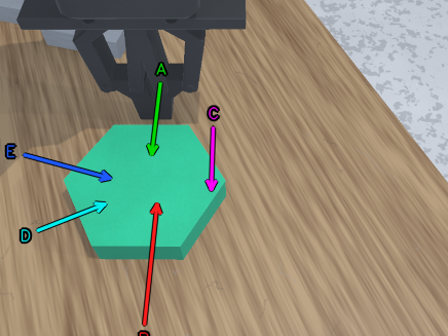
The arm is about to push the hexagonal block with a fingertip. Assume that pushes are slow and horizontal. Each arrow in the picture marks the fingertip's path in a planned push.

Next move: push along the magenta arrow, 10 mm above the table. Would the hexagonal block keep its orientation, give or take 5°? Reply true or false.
false
